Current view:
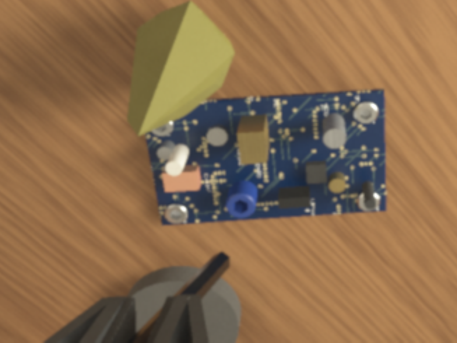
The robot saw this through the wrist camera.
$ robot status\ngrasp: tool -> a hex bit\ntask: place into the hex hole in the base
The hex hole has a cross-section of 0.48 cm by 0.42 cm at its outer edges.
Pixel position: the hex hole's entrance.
[240, 206]
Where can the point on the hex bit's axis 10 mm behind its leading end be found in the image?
[205, 278]
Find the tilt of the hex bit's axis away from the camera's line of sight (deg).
27 degrees
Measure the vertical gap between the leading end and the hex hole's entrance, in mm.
28.0 mm
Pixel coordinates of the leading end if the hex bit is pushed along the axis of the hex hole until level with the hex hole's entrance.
[238, 181]
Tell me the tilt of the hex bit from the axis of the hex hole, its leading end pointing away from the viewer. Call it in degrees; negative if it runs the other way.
23
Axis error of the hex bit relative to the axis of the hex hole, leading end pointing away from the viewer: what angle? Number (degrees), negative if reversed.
23
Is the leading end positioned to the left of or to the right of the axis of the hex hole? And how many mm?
Left, 1.9 mm
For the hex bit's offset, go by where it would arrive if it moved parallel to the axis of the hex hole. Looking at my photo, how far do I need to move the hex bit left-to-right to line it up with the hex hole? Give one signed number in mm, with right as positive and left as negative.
+1.9 mm
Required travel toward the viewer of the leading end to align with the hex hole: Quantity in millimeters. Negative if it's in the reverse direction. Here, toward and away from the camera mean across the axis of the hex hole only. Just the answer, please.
-8.1
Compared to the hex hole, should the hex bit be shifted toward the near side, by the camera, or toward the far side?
Toward the far side, 8.1 mm.
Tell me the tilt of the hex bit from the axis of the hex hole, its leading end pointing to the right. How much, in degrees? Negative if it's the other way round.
15
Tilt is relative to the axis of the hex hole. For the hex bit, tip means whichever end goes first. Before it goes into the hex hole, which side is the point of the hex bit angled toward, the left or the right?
It's angled toward the right.
